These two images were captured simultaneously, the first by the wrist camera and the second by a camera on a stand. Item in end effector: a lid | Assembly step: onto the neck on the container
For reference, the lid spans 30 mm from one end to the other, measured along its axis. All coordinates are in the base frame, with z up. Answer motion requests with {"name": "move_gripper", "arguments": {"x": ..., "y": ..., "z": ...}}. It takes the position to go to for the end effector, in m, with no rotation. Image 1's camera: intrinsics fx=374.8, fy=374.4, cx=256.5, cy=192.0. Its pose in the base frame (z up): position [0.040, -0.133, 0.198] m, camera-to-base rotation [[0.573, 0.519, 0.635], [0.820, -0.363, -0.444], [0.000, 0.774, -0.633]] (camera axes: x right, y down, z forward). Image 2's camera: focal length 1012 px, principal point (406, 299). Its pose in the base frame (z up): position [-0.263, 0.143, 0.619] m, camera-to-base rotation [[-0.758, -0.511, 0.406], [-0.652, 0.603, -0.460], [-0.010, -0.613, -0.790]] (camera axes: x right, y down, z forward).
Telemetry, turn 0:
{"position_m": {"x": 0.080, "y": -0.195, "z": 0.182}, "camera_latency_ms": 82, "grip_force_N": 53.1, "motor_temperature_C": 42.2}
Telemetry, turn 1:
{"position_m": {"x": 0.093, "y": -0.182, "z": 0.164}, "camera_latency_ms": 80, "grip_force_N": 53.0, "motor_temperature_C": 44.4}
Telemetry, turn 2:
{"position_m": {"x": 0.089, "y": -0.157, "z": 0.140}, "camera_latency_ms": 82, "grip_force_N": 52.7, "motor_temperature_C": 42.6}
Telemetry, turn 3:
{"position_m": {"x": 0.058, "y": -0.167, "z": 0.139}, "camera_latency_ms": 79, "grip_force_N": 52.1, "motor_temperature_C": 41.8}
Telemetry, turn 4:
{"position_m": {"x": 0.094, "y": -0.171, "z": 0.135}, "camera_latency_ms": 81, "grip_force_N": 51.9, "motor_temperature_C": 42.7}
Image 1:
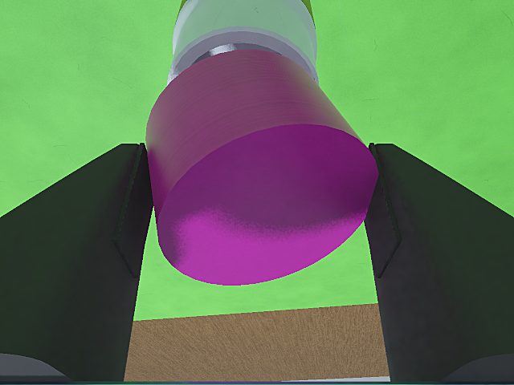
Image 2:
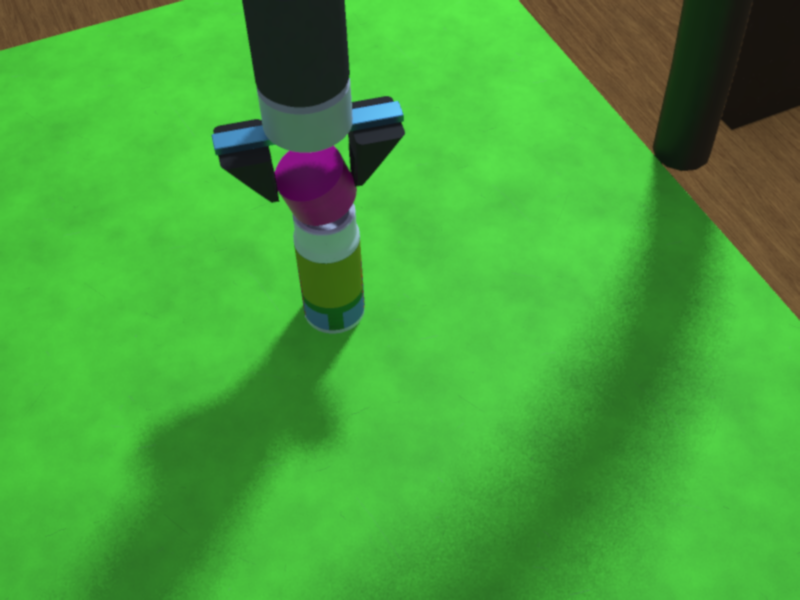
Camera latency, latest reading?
81 ms
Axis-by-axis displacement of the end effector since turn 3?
{"x": 0.036, "y": -0.004, "z": -0.004}
